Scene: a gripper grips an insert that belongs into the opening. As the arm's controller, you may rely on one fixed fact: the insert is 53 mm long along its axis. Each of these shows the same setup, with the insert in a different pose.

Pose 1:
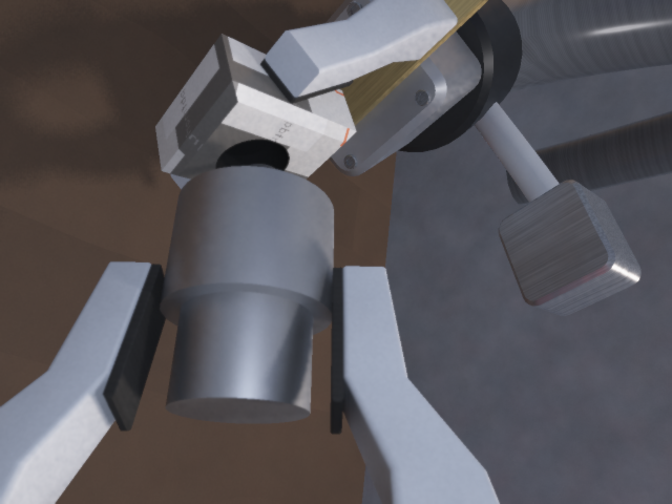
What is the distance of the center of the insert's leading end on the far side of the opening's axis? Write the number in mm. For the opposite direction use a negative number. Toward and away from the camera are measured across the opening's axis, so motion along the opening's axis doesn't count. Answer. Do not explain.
-2.3

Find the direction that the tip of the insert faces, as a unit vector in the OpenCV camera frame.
[0.01, -0.89, 0.45]

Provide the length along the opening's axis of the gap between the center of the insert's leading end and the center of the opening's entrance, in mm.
5.1 mm

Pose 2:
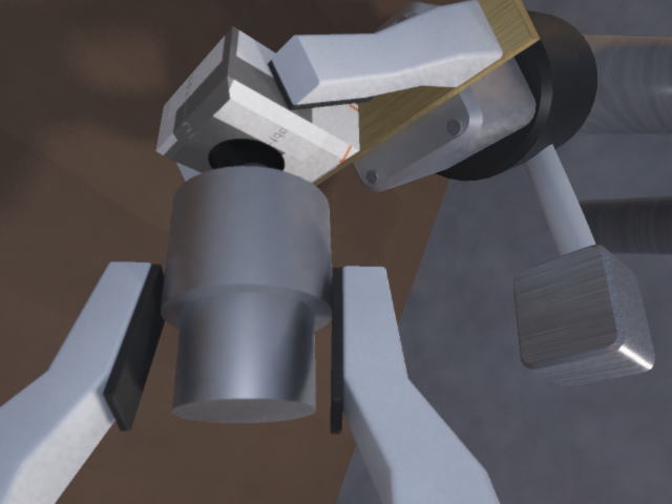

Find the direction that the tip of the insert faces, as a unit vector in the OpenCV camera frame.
[-0.04, -0.90, 0.44]

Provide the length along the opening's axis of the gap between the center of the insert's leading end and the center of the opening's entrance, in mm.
3.1 mm

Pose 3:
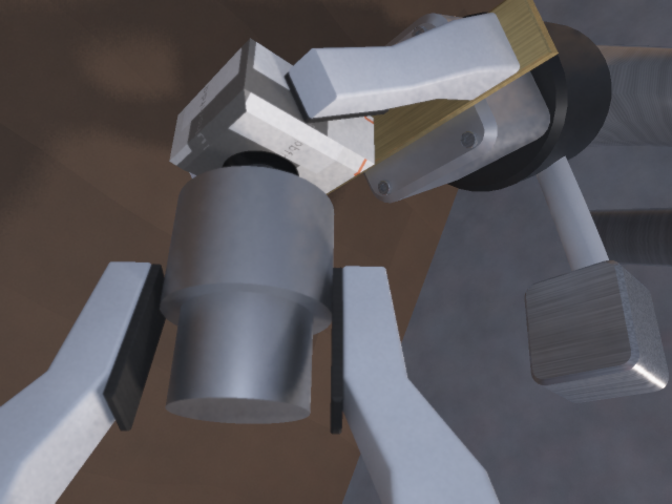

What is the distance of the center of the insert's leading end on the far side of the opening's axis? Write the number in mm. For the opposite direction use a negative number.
0.0

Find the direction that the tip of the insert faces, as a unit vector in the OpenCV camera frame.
[0.01, -0.89, 0.45]

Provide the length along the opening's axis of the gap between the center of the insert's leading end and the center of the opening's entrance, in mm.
0.2 mm
